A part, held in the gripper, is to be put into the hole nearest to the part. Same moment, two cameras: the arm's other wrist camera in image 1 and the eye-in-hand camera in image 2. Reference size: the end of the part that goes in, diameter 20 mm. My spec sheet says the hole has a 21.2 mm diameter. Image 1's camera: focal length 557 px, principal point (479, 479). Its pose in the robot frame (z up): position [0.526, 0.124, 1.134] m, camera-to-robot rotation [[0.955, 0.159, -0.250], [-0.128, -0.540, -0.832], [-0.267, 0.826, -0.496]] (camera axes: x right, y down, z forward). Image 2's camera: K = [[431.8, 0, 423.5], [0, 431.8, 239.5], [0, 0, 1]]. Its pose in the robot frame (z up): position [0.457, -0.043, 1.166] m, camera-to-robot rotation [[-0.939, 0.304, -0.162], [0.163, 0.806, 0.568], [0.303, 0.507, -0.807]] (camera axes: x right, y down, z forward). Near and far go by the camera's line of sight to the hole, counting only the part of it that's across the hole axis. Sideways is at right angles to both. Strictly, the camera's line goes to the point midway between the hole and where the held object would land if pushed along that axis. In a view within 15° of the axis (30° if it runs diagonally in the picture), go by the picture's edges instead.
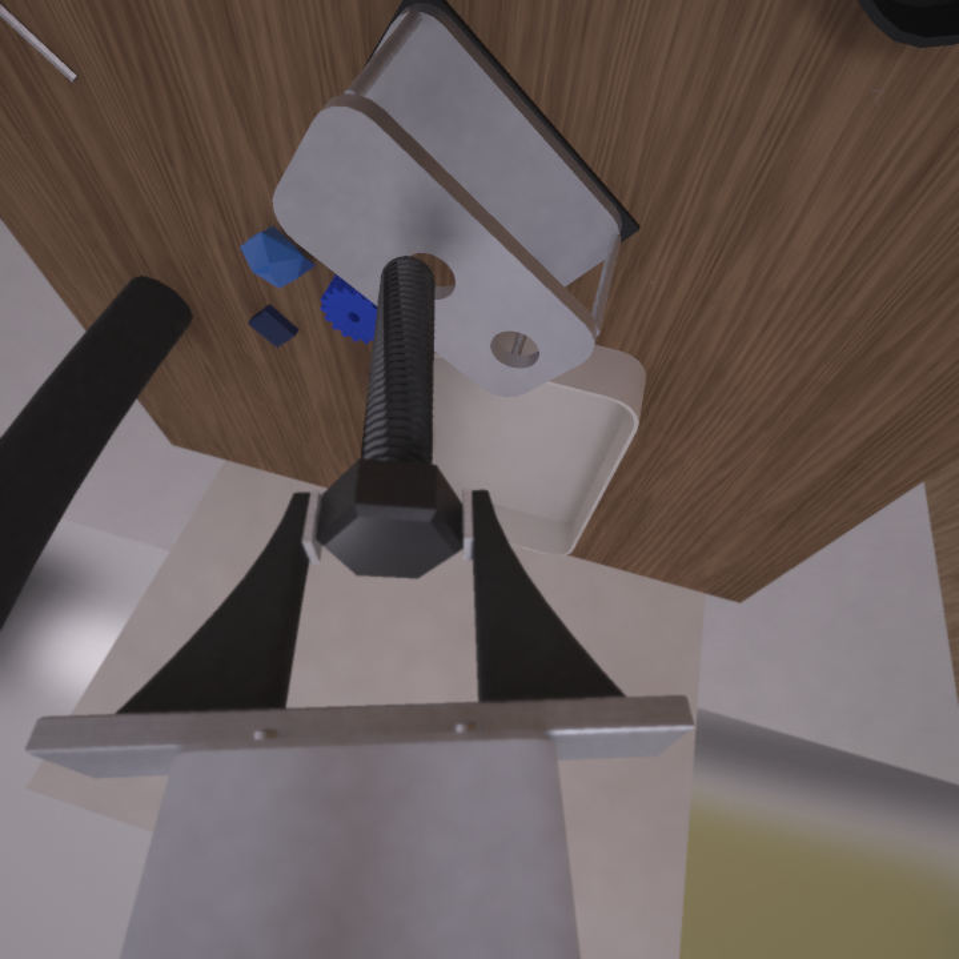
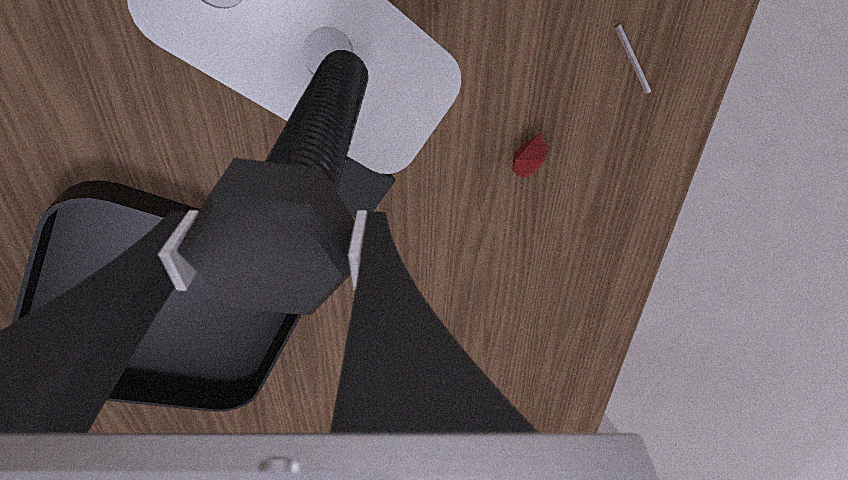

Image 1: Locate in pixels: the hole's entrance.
(429, 277)
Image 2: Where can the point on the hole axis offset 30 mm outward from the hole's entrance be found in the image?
(339, 68)
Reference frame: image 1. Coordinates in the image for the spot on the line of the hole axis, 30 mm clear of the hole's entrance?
(402, 331)
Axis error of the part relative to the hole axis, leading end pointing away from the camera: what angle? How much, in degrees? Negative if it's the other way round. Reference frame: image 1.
14
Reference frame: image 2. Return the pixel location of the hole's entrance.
(328, 54)
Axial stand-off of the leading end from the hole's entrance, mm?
10.3 mm
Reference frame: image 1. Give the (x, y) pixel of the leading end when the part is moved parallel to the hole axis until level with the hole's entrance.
(417, 261)
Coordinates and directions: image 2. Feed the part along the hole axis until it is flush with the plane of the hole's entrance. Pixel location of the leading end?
(340, 69)
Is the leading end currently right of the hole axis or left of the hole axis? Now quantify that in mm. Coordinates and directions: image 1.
Left, 6.4 mm
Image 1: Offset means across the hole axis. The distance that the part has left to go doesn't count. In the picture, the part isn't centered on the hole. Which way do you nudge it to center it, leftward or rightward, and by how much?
Rightward, 6.4 mm
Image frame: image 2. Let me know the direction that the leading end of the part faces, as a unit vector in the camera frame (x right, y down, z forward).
[0.00, -0.64, 0.77]
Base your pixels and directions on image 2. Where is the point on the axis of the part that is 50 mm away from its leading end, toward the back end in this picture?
(322, 128)
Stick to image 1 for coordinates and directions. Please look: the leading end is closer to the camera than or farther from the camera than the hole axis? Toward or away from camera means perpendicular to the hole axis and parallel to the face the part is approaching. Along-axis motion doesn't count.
Closer
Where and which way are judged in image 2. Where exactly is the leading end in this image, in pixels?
(344, 74)
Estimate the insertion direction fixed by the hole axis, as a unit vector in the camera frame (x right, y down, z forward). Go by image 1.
[0.27, -0.83, 0.50]
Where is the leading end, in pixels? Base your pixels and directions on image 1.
(408, 279)
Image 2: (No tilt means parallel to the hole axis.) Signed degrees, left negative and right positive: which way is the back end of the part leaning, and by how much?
-17°
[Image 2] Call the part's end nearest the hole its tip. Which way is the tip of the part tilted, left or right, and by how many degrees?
Right, 17 degrees
